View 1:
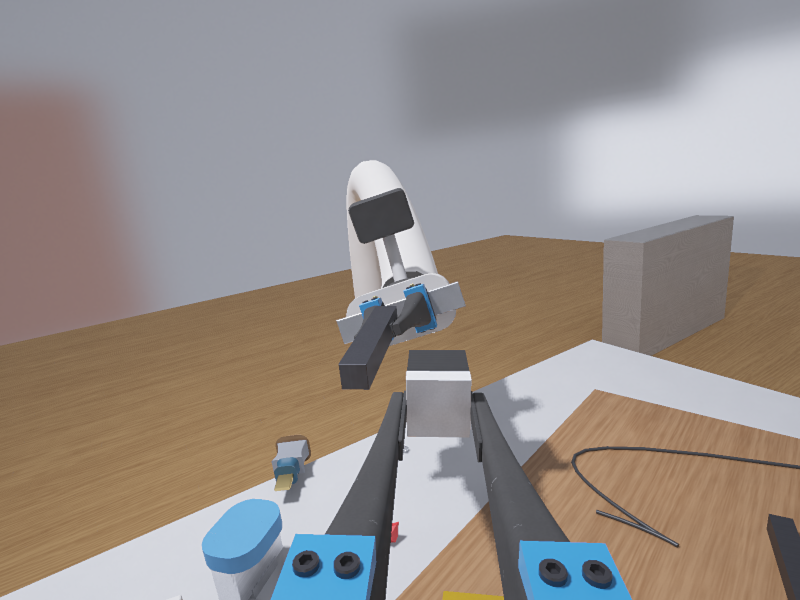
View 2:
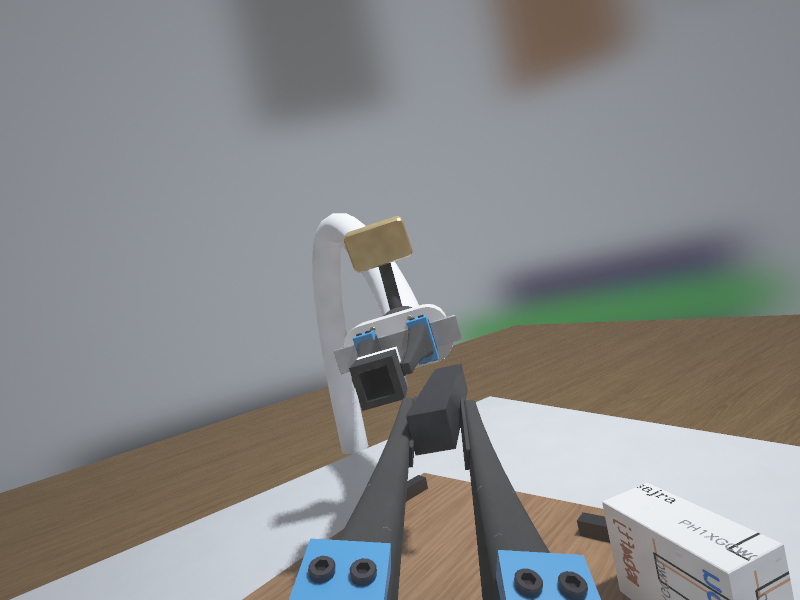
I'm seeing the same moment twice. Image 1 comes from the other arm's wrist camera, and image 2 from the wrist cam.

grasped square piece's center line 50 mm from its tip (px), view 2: (441, 404)
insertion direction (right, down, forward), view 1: [-0.06, 0.27, -0.96]
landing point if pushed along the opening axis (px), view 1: (349, 387)
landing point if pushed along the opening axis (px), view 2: (450, 374)
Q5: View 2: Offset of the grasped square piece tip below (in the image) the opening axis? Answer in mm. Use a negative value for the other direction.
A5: -6
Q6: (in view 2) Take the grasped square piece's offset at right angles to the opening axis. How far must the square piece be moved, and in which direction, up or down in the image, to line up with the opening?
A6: 6 mm down
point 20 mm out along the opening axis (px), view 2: (371, 393)
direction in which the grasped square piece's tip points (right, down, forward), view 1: [-0.17, 0.32, -0.93]
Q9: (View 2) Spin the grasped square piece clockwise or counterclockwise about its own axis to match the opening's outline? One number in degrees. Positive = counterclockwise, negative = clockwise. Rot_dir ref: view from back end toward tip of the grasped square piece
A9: 2.9
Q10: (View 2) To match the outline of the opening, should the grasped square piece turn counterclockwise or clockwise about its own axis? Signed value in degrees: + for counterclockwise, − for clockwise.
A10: 2.9
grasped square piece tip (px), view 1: (353, 377)
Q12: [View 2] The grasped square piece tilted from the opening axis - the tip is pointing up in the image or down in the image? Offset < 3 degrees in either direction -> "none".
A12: none
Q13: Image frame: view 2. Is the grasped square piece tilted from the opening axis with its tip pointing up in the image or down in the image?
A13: down
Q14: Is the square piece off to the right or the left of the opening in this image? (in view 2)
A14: The right
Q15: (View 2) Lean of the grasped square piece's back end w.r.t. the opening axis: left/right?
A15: left
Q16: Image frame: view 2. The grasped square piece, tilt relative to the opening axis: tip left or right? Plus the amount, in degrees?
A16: right, 6.9 degrees
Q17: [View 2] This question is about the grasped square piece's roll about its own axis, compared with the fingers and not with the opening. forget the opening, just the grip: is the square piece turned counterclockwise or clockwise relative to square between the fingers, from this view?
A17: counterclockwise
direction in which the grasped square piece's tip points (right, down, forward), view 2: [0.20, -0.04, 0.98]
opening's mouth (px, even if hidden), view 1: (437, 375)
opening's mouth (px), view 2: (376, 383)
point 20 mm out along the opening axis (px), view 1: (436, 358)
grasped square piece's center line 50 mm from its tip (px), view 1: (375, 337)
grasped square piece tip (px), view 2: (451, 379)
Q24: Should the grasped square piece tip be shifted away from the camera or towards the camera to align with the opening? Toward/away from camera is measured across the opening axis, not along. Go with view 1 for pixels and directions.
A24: towards
